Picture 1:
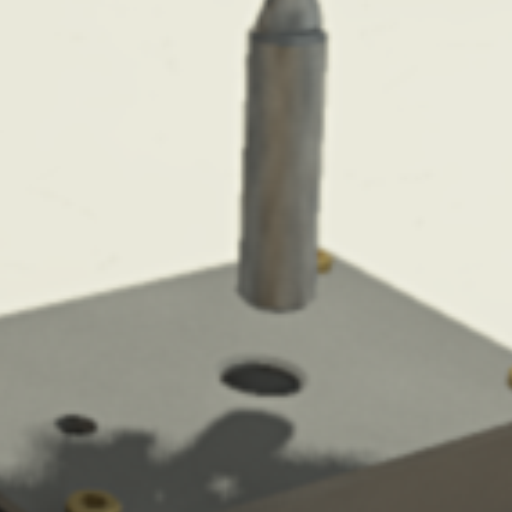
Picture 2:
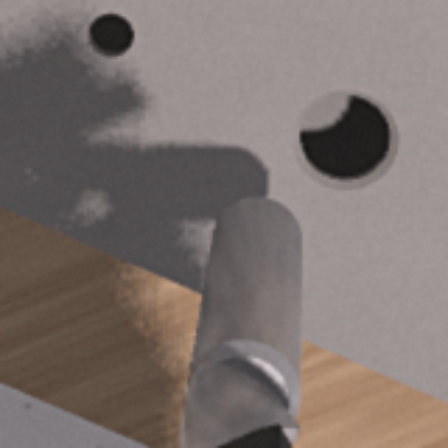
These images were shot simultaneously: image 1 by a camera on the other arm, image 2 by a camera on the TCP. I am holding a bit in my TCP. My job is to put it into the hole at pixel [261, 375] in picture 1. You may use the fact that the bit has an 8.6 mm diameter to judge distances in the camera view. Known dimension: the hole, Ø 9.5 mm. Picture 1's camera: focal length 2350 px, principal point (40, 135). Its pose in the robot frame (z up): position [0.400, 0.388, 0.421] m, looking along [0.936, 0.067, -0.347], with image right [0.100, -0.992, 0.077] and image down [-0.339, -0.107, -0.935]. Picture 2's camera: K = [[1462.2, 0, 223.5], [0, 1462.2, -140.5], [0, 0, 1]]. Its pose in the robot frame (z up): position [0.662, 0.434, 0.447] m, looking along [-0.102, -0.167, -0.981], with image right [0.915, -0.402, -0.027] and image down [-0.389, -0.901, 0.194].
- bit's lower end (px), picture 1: (275, 300)
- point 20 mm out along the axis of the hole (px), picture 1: (280, 215)

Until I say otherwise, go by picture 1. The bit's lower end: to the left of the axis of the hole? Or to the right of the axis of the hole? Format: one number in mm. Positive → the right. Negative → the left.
0.6
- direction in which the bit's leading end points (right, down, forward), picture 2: [0.06, -0.13, 0.99]
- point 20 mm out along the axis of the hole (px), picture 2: (357, 225)
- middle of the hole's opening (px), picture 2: (345, 140)
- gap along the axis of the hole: 13.9 mm

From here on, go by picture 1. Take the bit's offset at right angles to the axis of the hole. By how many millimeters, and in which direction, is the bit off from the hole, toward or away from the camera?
9.9 mm toward the camera
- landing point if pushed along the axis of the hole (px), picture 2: (258, 177)
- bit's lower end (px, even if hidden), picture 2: (257, 236)
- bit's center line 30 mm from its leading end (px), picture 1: (287, 38)
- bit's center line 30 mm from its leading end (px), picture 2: (244, 391)
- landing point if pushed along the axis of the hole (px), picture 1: (261, 414)

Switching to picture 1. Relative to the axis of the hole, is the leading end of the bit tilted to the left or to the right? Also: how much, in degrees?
right, 4.0 degrees

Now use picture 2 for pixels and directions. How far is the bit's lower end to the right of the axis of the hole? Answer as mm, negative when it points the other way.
-9.3

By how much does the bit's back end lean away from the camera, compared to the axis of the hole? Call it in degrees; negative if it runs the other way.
-3.8

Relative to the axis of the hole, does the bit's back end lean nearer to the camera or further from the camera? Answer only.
nearer
